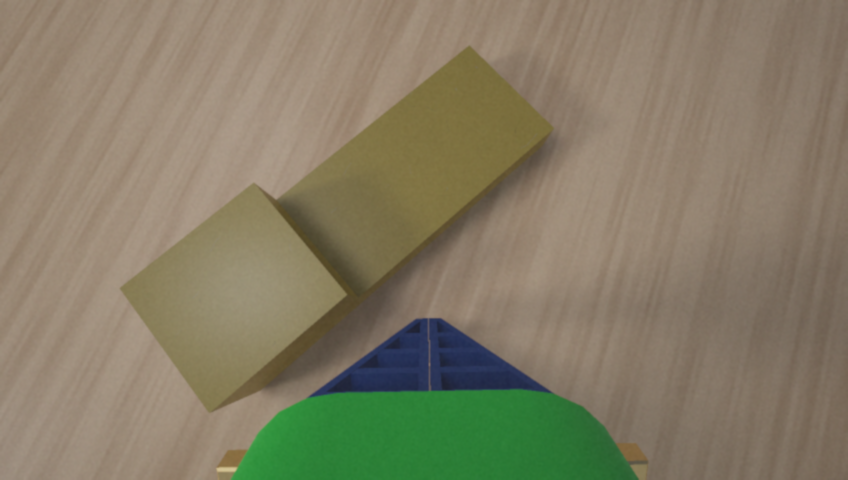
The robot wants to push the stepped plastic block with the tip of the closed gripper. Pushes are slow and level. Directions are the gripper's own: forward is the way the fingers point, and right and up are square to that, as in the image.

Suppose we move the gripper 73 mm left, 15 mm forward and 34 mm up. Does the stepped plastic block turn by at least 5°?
Yes

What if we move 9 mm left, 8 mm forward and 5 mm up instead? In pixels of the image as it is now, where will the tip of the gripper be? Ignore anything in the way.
(406, 314)

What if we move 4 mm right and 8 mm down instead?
(440, 353)

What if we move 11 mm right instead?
(457, 333)

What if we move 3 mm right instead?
(436, 333)
